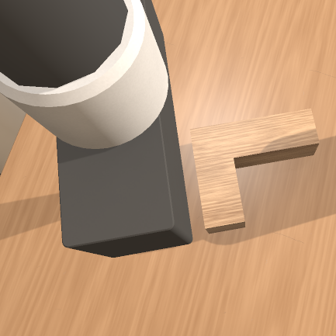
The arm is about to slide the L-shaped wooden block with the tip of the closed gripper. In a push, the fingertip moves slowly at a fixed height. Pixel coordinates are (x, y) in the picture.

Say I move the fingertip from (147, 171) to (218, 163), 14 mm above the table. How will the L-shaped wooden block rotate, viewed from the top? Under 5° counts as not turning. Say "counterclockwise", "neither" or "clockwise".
neither
